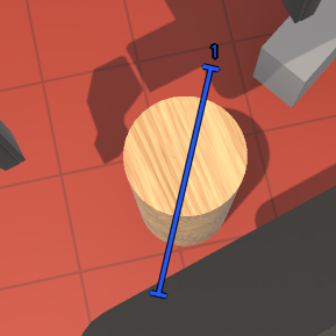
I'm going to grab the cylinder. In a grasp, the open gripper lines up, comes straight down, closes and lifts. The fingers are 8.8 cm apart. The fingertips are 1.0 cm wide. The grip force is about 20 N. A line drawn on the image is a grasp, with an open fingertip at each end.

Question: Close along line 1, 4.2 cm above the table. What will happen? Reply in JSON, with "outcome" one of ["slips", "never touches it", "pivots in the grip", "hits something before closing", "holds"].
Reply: {"outcome": "holds"}
